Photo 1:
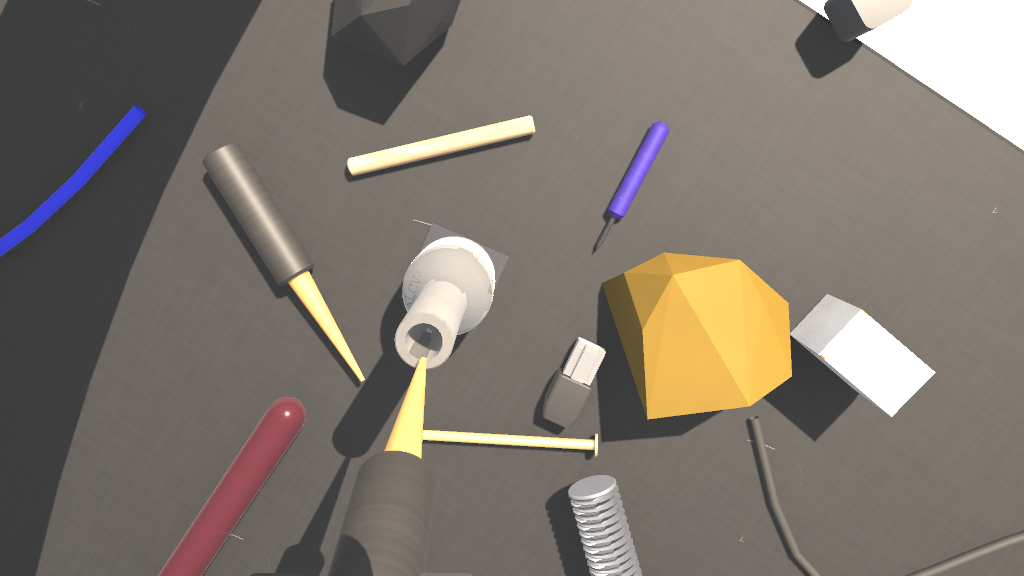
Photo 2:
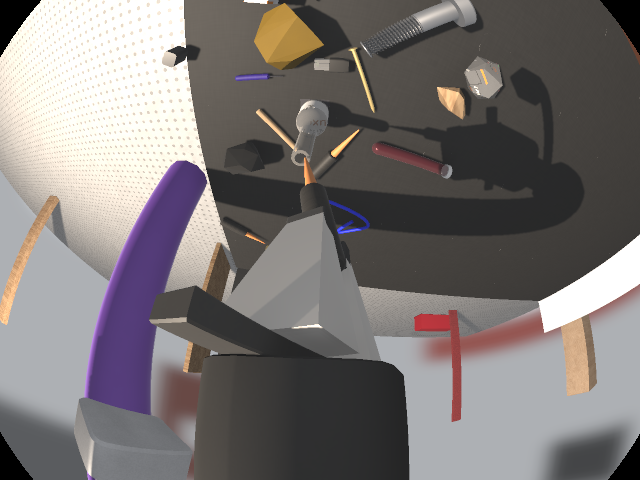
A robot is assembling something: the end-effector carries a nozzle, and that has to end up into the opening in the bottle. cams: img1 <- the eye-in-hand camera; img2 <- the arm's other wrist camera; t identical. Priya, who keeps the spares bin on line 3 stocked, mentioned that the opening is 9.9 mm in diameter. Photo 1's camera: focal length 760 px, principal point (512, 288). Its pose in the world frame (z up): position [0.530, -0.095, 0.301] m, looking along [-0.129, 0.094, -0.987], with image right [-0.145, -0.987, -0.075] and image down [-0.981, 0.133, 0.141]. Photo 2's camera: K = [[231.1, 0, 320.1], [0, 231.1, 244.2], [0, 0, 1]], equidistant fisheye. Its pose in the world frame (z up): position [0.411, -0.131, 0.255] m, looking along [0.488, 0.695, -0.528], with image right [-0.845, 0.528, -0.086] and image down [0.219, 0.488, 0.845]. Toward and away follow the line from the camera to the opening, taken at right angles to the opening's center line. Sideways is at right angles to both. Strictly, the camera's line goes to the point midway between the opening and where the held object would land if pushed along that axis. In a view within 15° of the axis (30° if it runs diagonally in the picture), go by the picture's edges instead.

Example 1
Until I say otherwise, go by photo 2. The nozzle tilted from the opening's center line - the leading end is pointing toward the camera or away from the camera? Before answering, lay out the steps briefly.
Leading end at (305, 158)
50 mm back along its center line: (313, 193)
If it were straight, that would be at (294, 200)
The difference has a component of 9.2 px toward the camera
At about 1.2 px/mm, that's 9.2 / 1.2 = 7.7 mm
Its back end leans asin(7.7 / 50) = 9° that way, so its leading end points away from the camera
So: Away
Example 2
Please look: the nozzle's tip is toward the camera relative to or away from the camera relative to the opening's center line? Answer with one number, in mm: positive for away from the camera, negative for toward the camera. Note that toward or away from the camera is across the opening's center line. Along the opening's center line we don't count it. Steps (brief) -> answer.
Photo 2: leading end at (305, 158), opening at (300, 158)
Photo 1: leading end at (423, 360), opening at (423, 341)
Let g be the gap along the axis, d the offset away from photo 2's camera, and s the offset to the right in photo 2
s ≈ 3.5 mm
In photo 2 it looks -1.2 mm out along the axis: 0.55 g + 0.84 d - 0.01 s = -1.2
In photo 1 it looks 1.9 mm across the axis (right is positive): -0.97 d - 0.22 s = 1.9
Solving: g = 2.1 mm, d = -2.8 mm
So: -2.8
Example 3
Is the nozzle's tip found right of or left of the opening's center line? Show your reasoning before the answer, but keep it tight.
Leading end at (305, 158), opening at (300, 158)
Gap along the axis ≈ 2.1 mm
Pushed straight in, it lands at (305, 156)
Its miss has a component of 4.4 px right
Scale that way ≈ 1.26 px/mm
Offset = 4.4 / 1.26 = 3.5 mm
So: Right
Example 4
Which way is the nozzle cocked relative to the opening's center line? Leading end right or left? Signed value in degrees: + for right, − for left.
-11
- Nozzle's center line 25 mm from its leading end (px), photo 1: (411, 413)
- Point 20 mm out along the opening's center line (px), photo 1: (414, 361)
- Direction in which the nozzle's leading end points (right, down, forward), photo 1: [0.00, -0.41, 0.91]
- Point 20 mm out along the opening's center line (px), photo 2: (296, 172)
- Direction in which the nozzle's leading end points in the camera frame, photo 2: [-0.15, -0.73, 0.67]
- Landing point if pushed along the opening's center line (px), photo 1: (424, 357)
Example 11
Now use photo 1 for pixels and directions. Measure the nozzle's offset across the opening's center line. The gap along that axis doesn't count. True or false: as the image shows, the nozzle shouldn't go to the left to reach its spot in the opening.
False
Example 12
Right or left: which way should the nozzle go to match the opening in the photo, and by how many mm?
Left, 1.8 mm
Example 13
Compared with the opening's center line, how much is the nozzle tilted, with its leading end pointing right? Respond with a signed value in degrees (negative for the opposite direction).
-6
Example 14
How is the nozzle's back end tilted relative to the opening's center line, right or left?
Right
